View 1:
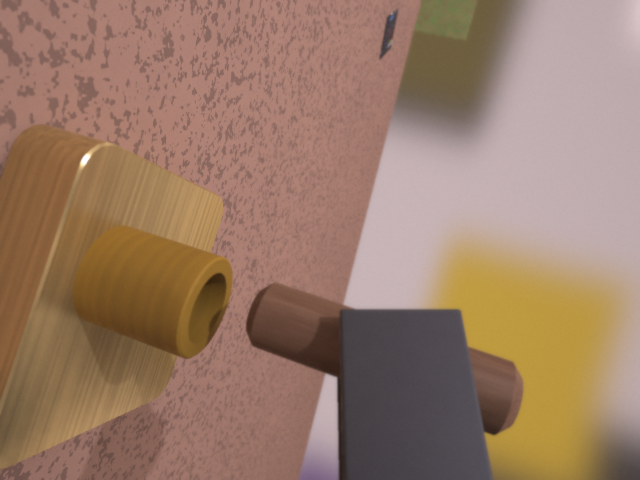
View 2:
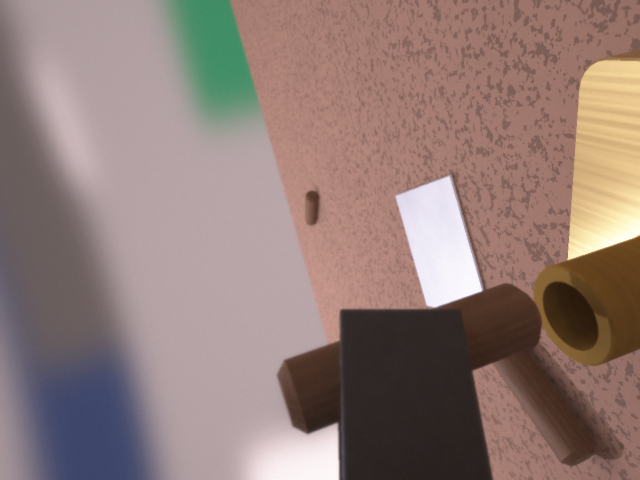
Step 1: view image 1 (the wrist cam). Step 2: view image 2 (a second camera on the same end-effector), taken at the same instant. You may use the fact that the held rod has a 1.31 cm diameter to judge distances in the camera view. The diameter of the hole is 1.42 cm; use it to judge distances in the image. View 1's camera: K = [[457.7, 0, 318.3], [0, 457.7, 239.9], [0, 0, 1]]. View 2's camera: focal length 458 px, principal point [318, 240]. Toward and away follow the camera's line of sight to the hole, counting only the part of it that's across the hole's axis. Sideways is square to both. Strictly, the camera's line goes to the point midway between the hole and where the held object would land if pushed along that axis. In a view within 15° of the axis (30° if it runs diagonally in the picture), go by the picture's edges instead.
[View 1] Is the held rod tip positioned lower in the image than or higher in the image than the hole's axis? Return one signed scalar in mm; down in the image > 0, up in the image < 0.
-2

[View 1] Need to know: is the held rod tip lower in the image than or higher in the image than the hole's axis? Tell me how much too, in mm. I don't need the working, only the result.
2 mm higher

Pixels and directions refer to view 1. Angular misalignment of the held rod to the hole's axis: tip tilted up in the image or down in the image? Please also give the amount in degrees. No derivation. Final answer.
0°

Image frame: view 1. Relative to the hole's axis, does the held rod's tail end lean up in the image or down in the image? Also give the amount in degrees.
0°

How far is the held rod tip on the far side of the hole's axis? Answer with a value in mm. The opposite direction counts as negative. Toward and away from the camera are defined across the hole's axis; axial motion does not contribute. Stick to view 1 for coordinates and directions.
2

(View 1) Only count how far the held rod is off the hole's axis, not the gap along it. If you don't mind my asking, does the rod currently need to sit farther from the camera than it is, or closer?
closer

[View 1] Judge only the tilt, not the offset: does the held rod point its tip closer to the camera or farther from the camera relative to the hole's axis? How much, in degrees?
0°
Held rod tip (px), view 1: [256, 310]
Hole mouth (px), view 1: [208, 307]
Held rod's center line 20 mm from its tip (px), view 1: [353, 345]
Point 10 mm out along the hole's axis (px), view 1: [255, 324]
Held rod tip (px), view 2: [525, 312]
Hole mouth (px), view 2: [568, 315]
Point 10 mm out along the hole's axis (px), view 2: [525, 331]
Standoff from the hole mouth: 8 mm
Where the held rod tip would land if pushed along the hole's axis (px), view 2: [561, 299]
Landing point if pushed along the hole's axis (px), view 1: [217, 297]
